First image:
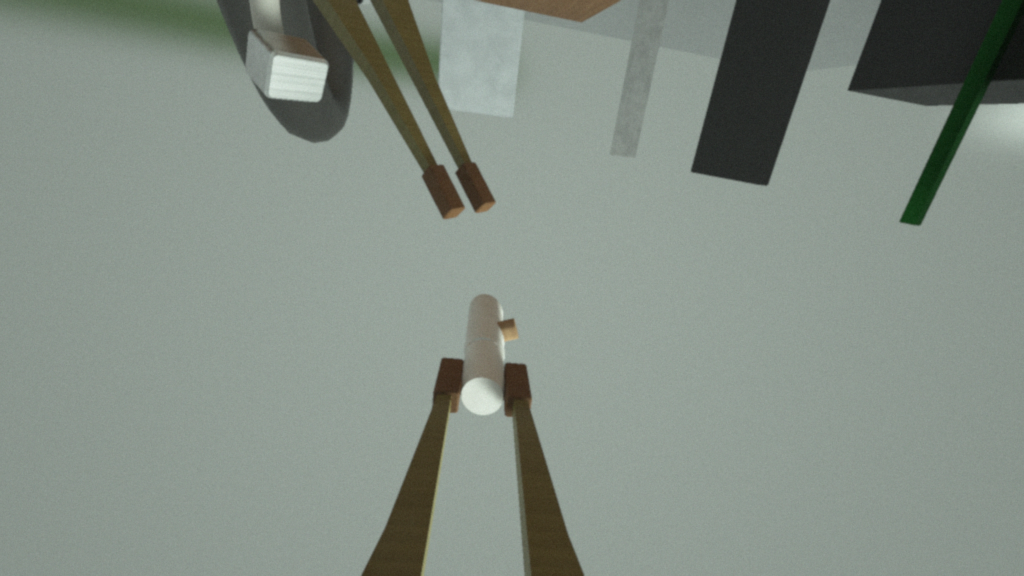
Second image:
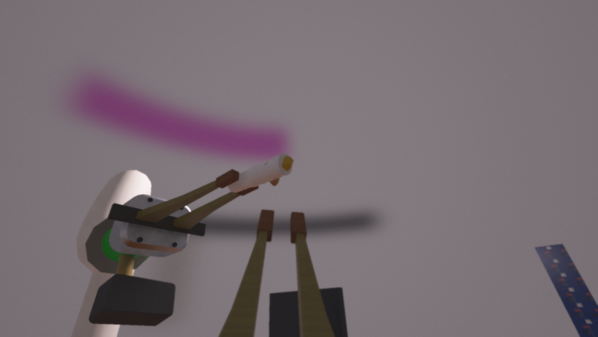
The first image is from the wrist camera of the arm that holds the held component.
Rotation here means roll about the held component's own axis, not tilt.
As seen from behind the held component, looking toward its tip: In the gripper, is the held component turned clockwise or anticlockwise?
anticlockwise

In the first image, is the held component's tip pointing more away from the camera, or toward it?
away
